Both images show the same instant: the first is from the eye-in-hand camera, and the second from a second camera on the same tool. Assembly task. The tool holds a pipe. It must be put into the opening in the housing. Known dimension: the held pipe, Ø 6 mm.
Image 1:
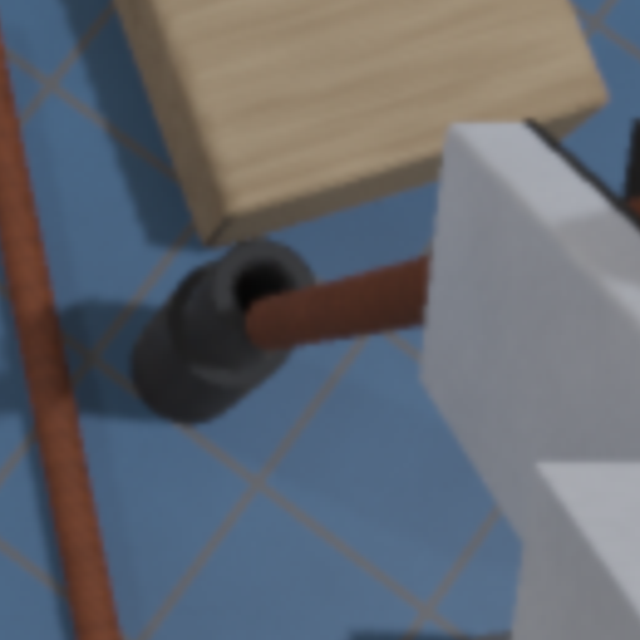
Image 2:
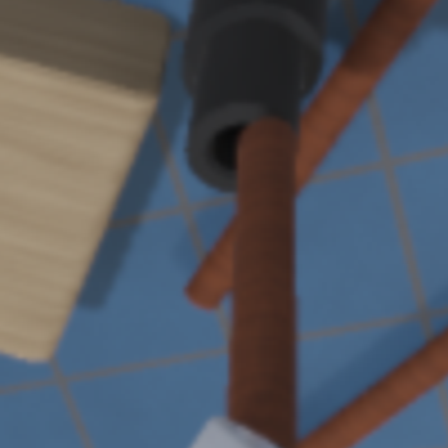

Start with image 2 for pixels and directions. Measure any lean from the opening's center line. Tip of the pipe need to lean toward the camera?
Yes
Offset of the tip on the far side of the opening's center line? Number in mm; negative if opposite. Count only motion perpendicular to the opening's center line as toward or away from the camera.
-3.9
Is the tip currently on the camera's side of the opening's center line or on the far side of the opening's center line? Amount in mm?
3.9 mm to the camera's side
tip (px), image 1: [272, 324]
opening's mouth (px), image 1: [263, 290]
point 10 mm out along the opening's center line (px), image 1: [283, 270]
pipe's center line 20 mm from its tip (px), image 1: [325, 312]
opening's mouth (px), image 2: [240, 151]
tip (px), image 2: [267, 143]
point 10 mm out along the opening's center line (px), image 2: [233, 203]
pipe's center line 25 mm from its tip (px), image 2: [264, 255]
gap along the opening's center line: 4.1 mm
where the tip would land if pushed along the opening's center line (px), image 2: [269, 122]
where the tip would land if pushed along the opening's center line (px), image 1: [264, 331]
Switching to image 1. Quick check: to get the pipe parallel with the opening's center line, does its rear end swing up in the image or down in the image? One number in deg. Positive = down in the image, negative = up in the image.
-8.2
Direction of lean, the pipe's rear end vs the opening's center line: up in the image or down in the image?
down
